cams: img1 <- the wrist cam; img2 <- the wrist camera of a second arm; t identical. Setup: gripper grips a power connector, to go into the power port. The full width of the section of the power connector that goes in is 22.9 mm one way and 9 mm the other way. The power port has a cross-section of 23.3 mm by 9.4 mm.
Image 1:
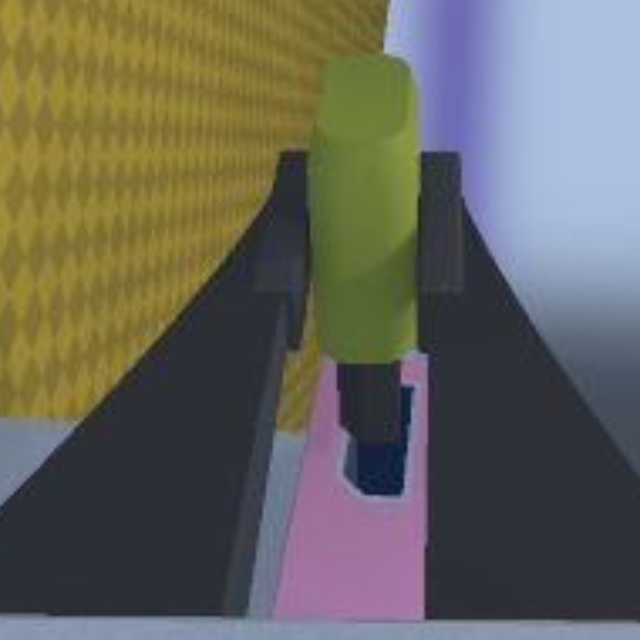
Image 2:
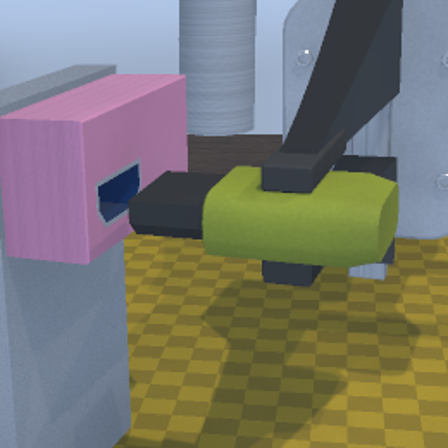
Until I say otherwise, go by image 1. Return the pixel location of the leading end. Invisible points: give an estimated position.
(371, 388)
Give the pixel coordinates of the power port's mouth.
(378, 436)
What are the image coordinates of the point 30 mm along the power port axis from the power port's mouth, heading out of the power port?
(375, 287)
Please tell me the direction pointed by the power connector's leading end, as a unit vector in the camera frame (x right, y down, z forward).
[-0.01, 0.87, 0.49]
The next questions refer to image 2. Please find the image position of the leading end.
(148, 203)
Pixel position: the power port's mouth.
(119, 194)
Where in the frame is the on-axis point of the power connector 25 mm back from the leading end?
(255, 211)
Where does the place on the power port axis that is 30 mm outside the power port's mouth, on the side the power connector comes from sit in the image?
(244, 202)
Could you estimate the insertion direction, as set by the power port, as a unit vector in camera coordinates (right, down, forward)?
[-0.89, -0.09, 0.45]
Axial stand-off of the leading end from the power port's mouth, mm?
8.0 mm
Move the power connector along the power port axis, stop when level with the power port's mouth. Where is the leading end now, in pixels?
(116, 201)
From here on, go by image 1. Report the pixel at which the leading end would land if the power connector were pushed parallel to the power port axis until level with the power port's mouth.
(372, 425)
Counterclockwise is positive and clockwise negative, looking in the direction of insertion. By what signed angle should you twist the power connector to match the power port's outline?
-3.0°
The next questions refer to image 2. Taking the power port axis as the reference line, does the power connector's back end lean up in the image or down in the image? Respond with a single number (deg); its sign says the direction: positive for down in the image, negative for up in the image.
0.0
